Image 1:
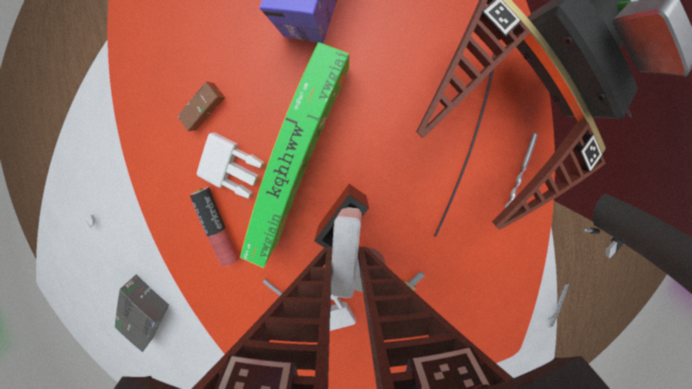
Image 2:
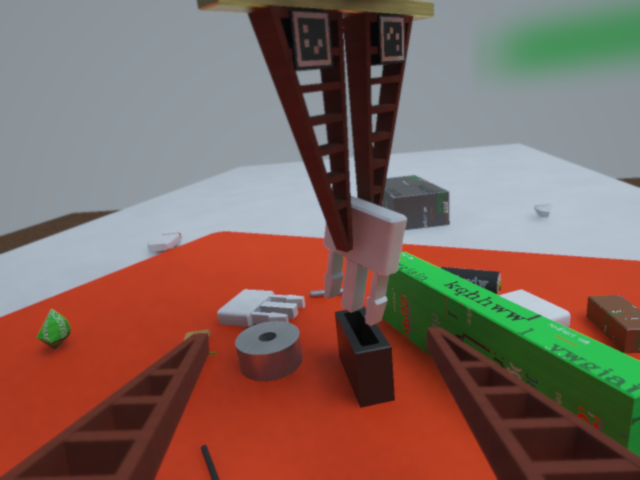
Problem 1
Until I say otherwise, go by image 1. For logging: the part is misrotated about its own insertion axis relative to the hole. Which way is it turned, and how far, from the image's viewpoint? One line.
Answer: counterclockwise 31 degrees

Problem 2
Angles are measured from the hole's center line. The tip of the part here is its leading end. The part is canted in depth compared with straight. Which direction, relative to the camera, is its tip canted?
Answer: Away from the camera

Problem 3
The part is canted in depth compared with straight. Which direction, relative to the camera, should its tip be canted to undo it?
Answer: Toward the camera

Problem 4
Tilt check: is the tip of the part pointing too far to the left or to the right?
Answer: right

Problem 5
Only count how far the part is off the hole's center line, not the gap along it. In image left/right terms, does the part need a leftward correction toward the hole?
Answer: Yes

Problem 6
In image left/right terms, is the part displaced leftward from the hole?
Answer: No

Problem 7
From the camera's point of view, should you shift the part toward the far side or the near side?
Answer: The far side

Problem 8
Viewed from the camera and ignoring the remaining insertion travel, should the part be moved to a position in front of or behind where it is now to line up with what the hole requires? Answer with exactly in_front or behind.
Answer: behind

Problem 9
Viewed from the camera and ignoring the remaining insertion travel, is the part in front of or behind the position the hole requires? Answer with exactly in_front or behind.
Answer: in_front

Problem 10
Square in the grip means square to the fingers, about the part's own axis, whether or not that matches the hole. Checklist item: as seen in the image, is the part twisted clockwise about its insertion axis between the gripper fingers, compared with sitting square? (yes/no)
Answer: Yes
